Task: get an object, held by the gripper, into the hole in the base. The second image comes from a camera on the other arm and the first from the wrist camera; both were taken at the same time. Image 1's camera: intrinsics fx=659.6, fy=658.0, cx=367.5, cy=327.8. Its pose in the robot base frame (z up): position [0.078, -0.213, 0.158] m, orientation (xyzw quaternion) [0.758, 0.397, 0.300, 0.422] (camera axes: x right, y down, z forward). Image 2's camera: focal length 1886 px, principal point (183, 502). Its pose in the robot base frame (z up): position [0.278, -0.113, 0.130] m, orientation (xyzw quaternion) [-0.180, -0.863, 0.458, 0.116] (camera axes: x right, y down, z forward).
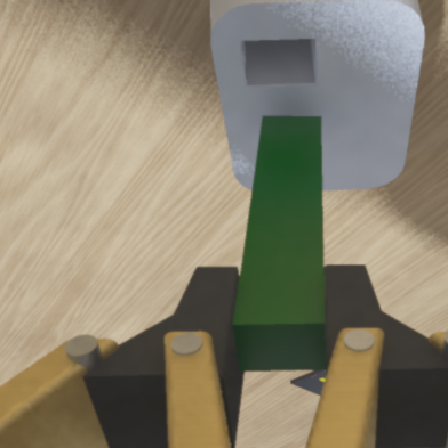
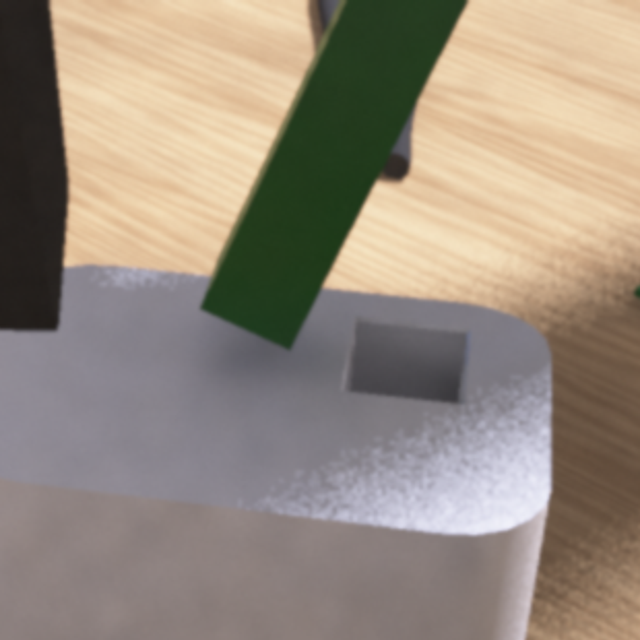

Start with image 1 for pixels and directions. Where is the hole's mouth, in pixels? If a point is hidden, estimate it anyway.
(280, 63)

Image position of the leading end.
(293, 136)

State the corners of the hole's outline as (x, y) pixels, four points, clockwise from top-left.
(241, 41), (315, 39), (315, 84), (246, 86)

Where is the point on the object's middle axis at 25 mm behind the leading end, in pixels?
(290, 182)

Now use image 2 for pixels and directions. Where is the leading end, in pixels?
(252, 303)

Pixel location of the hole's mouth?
(407, 358)

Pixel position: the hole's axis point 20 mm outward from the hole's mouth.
(426, 199)

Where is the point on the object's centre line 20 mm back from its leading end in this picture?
(327, 150)

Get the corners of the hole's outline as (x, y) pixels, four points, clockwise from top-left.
(357, 318), (467, 330), (461, 402), (343, 389)

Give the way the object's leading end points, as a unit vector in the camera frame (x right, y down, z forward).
[-0.39, 0.78, 0.50]

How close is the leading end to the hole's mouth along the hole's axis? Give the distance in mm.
6.1 mm

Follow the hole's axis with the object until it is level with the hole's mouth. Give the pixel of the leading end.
(249, 349)

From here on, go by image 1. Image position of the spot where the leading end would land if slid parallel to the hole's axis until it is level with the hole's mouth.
(291, 119)

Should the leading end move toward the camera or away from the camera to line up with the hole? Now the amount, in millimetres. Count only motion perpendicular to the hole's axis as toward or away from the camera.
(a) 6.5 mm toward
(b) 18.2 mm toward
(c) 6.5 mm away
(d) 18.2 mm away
b

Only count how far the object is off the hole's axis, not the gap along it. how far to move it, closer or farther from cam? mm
closer, 18.2 mm

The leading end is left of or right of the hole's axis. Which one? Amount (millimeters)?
1.6 mm right

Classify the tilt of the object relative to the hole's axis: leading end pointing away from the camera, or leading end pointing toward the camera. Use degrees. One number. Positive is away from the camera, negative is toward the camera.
20.6

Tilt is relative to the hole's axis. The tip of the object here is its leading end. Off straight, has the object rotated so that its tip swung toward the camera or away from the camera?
Away from the camera
